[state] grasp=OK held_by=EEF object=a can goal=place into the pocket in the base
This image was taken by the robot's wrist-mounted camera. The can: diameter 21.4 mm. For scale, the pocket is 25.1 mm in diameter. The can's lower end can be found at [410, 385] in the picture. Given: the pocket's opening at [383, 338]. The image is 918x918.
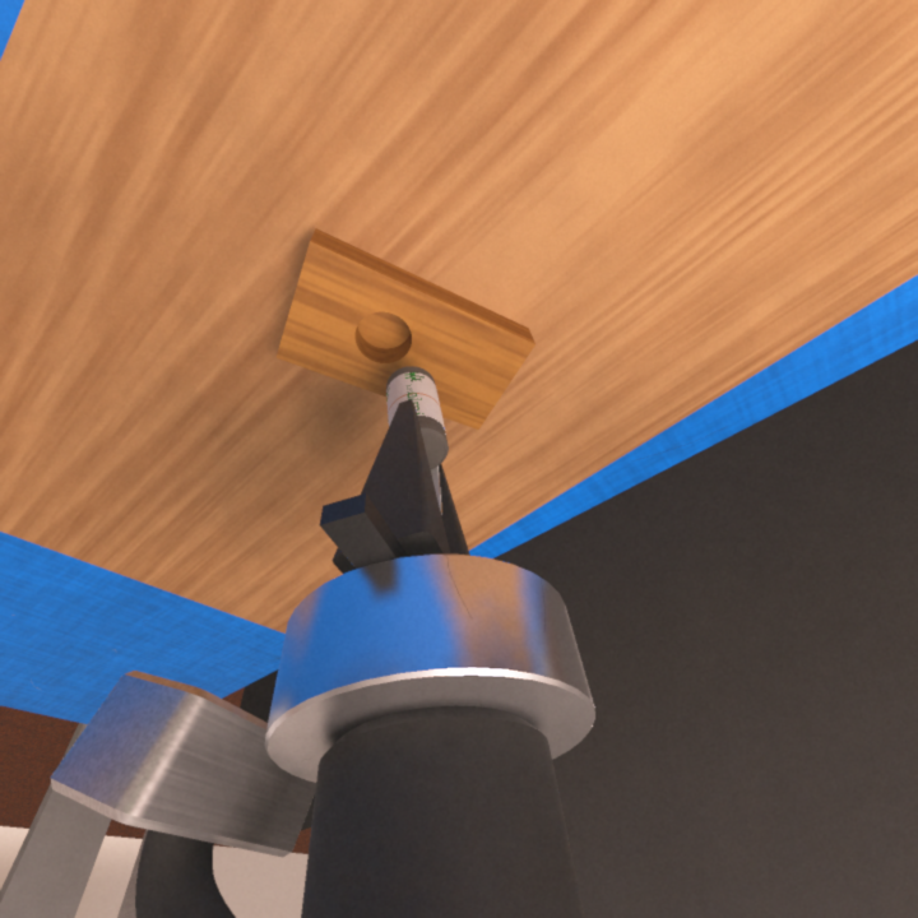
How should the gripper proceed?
Tilt the can's back end 3.6° to the left, pivoting on its leading end. Shift the can 12.1 mm to the left and 12.6 mm nearer to the camera. Then push it straight in.
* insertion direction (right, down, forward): [-0.09, -0.67, 0.74]
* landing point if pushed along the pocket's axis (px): [410, 364]
